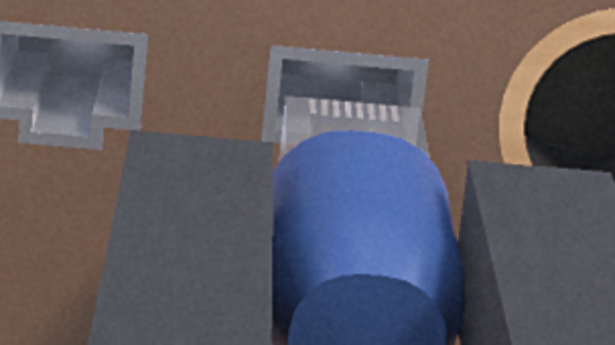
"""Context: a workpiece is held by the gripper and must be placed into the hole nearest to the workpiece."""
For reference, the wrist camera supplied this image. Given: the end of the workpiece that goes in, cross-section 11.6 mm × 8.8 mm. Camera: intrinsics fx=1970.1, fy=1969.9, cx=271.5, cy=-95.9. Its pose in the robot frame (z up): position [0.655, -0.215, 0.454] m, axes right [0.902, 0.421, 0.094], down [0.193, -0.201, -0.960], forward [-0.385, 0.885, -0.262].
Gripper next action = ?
It's lined up and straight, so slide it straight in.

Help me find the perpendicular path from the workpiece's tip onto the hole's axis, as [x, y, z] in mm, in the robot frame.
[-0.1, 0.0, 0.0]

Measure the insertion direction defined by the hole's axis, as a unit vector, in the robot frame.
[-0.42, 0.91, 0.00]

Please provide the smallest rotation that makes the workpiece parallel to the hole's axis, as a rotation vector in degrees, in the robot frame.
[0, 0, 0]
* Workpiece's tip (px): [349, 136]
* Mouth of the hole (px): [344, 100]
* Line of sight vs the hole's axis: 21.0 degrees
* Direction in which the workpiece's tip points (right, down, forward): [0.00, -0.26, 0.96]
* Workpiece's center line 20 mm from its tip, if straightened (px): [358, 235]
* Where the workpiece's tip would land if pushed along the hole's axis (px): [345, 100]
